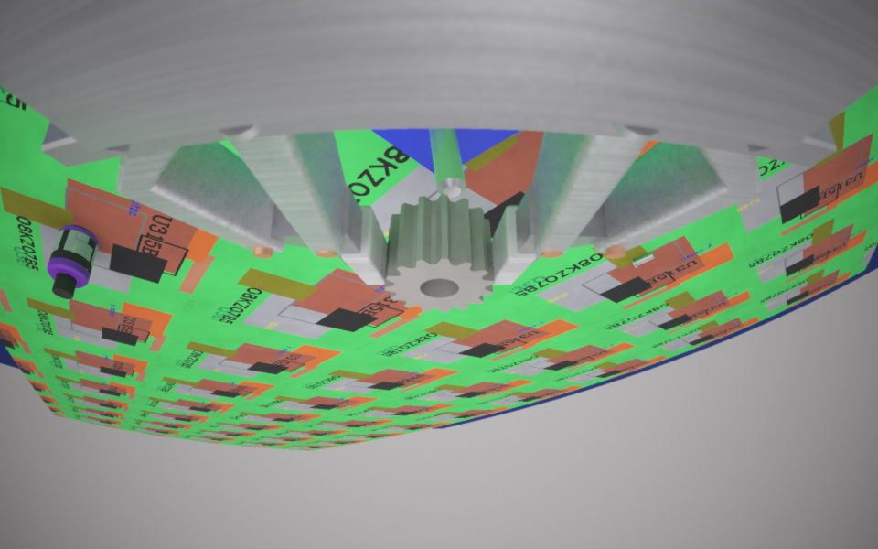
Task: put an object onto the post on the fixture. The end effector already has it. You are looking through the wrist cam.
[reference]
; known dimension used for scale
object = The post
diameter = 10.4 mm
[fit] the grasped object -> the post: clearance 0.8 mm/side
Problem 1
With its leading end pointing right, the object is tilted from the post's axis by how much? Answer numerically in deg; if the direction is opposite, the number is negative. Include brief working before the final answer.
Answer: Leading end at x=439, y=227
20 mm back along its center line: x=439, y=279
If it were straight, that would be at x=445, y=280
The difference has a component of 6.2 px left
At about 3.24 px/mm, that's 6.2 / 3.24 = 1.9 mm
Its back end leans asin(1.9 / 20) = 5° that way, so its leading end points right
=> 5
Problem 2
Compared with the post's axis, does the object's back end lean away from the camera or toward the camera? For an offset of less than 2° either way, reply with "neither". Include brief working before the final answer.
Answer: If it were straight, the object would be seen about 56° from end-on
It's seen about 53° from end-on
Its back end leans 56 - 53 = 3° toward the camera, so its leading end points away from the camera
=> toward
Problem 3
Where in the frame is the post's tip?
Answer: x=452, y=191
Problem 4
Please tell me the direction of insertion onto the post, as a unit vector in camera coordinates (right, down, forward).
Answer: [-0.10, -0.88, 0.46]
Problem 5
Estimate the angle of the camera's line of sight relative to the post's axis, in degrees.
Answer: 51°
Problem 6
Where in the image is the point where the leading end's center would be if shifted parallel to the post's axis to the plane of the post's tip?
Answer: x=435, y=196
